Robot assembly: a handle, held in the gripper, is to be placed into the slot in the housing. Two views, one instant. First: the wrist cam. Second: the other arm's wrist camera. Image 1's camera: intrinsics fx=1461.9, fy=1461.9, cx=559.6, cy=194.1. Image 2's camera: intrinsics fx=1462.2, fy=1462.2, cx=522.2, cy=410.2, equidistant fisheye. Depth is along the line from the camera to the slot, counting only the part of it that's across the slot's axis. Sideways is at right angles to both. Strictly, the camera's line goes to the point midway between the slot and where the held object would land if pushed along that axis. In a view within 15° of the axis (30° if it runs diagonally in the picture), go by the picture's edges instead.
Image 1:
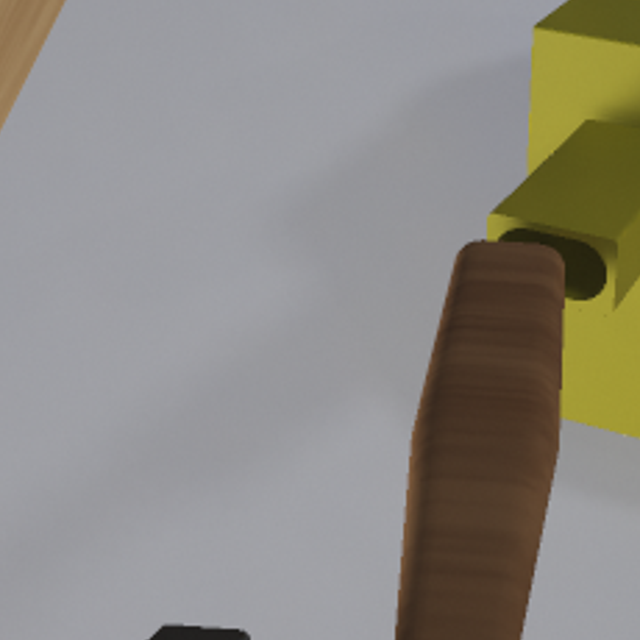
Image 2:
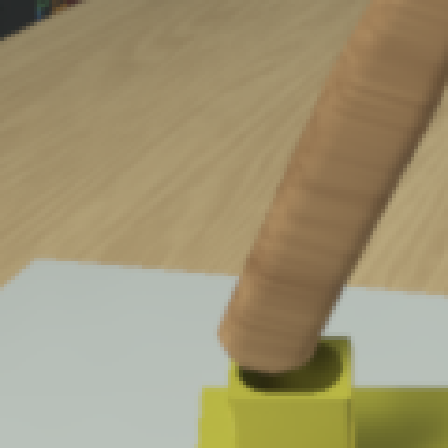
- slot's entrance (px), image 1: (550, 264)
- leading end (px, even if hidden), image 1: (511, 258)
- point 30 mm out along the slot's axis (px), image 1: (458, 369)
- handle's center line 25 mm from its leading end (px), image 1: (501, 327)
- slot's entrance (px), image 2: (289, 367)
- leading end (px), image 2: (256, 358)
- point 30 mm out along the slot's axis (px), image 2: (279, 254)
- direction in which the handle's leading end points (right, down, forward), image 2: [-0.41, 0.58, 0.70]
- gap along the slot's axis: 1.8 mm
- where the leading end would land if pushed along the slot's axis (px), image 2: (257, 364)
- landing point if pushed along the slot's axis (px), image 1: (516, 253)

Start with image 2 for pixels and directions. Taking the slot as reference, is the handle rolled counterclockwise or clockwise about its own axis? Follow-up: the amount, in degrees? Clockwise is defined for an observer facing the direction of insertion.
0°

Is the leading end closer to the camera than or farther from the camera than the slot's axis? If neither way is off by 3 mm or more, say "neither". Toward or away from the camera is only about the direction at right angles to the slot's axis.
neither

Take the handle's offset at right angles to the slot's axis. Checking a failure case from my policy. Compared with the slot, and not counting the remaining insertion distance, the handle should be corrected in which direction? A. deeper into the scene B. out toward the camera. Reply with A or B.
B

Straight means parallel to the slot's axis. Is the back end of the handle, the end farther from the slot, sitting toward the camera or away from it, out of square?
Away from it

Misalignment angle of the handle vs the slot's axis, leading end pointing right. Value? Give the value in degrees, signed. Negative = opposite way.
-21

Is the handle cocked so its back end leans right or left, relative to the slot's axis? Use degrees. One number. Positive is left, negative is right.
-21
